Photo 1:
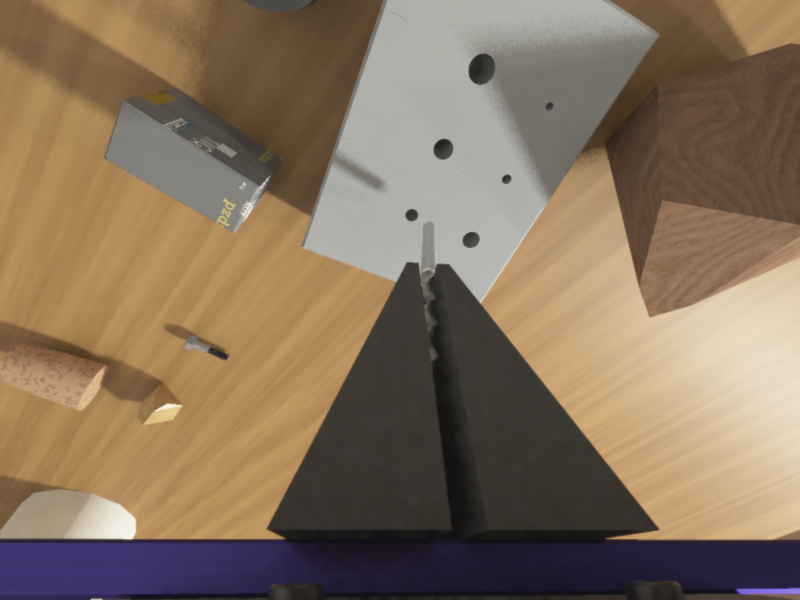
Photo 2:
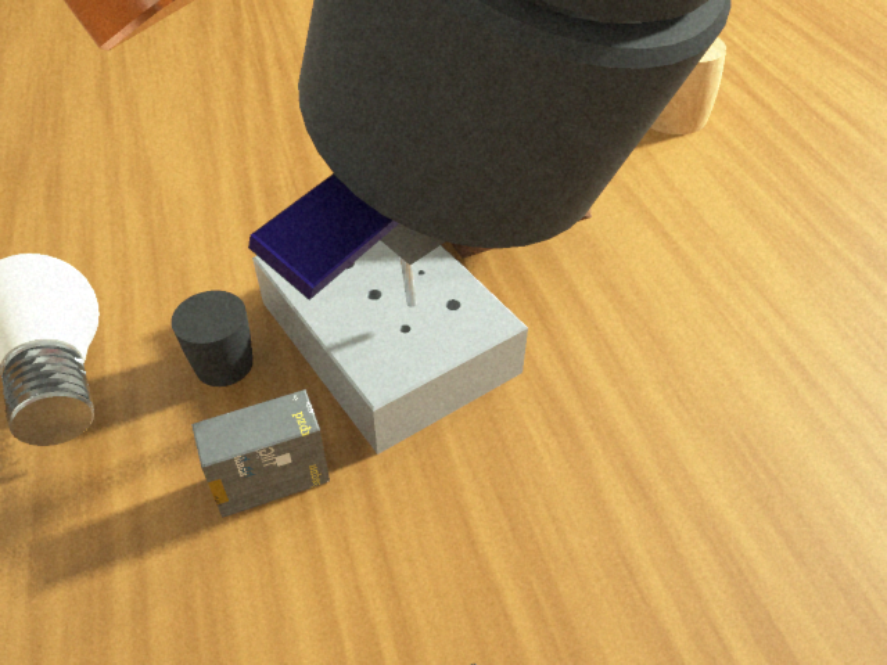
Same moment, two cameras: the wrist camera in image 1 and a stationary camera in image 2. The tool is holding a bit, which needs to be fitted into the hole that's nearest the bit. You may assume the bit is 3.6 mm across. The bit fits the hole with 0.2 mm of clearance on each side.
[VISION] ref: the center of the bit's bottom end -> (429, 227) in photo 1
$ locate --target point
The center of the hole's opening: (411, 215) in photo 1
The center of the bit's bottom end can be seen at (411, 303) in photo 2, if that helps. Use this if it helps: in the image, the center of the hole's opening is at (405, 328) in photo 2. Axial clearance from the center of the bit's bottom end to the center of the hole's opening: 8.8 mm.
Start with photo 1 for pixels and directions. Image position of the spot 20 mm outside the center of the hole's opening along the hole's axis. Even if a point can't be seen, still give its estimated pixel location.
(416, 243)
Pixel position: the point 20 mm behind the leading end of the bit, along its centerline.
(428, 258)
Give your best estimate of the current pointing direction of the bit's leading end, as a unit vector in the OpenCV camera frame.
[0.07, -0.55, 0.83]
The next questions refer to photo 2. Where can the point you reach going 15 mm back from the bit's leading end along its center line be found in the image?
(407, 275)
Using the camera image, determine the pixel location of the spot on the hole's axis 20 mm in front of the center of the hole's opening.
(403, 288)
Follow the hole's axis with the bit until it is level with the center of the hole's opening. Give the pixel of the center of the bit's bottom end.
(412, 321)
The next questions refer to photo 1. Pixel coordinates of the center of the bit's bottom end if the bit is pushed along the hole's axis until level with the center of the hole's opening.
(426, 215)
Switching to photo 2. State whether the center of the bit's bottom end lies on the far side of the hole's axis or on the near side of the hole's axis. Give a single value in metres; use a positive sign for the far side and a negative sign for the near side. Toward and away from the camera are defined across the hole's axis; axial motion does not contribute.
0.0037
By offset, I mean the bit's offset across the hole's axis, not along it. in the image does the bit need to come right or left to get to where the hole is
left
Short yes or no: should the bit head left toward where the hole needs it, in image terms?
Yes
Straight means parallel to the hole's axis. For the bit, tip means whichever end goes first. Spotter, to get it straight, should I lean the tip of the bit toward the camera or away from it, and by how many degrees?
Toward the camera, 5°
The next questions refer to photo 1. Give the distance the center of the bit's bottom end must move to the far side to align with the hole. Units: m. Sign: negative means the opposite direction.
-0.0012
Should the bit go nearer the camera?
Yes
